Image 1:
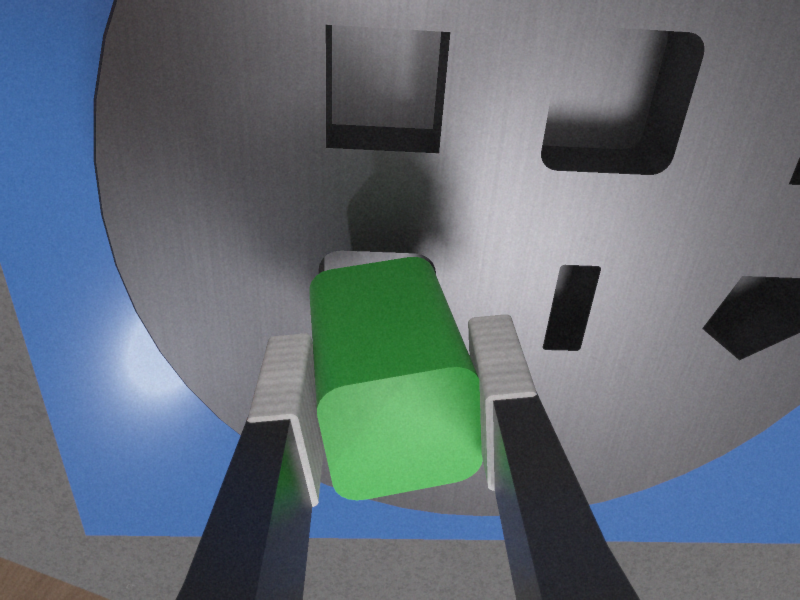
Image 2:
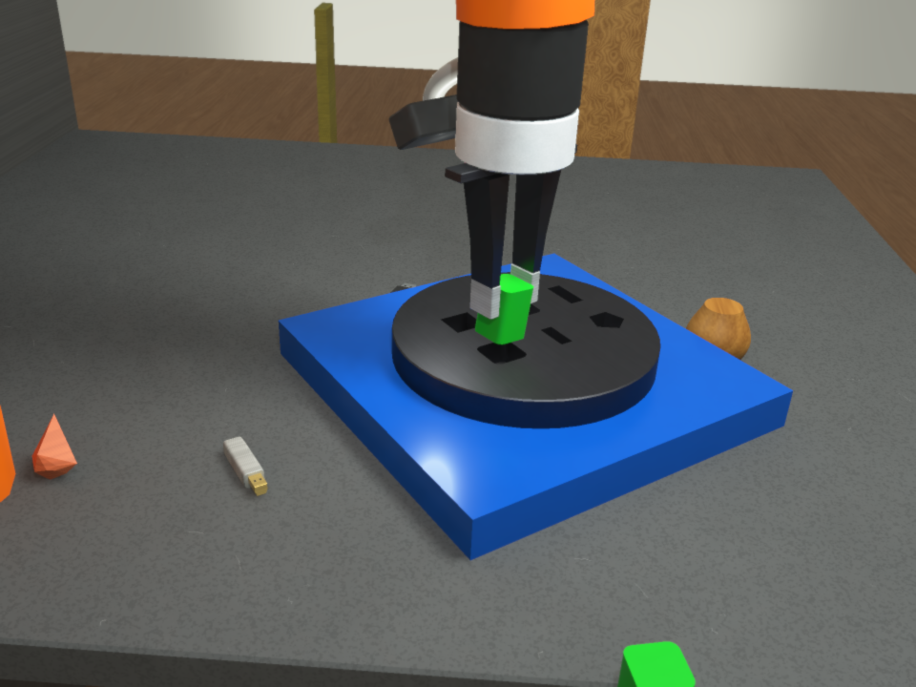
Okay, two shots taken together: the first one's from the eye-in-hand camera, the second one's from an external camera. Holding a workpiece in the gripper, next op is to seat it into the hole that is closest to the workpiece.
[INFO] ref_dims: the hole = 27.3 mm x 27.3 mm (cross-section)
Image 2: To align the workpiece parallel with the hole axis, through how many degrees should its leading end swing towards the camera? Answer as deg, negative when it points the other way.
-4

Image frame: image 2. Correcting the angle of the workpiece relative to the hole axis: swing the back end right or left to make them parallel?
Left

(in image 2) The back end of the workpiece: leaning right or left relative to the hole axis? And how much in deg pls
6 degrees right

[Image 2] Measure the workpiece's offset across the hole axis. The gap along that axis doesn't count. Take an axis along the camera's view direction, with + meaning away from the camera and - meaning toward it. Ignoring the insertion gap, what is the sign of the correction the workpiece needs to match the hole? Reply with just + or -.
-

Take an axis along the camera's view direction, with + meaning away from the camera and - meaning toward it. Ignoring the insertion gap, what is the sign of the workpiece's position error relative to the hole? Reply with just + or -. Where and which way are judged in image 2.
+

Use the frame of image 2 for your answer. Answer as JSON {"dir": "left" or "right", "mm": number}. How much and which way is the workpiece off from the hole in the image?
{"dir": "left", "mm": 2.5}

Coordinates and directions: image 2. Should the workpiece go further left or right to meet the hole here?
right

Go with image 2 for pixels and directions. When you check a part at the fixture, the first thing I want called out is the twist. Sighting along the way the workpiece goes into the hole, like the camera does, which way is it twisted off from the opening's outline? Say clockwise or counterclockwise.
counterclockwise

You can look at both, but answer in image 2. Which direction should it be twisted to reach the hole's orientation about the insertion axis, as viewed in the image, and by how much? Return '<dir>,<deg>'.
clockwise,9
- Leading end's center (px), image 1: (376, 316)
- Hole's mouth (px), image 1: (376, 303)
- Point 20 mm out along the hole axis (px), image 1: (375, 352)
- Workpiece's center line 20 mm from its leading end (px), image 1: (390, 373)
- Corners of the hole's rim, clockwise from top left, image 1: (318, 249), (438, 254), (428, 351), (319, 347)
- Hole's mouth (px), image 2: (501, 351)
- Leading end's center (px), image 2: (499, 333)
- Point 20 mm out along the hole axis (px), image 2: (503, 325)
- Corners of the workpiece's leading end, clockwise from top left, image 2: (471, 329), (499, 322), (526, 337), (499, 345)
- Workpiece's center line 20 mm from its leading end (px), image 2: (504, 306)
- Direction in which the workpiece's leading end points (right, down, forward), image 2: [-0.15, 0.89, 0.42]
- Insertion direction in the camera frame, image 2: [-0.04, 0.87, 0.49]
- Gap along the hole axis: 12.2 mm
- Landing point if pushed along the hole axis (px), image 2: (498, 349)
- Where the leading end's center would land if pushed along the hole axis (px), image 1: (377, 288)
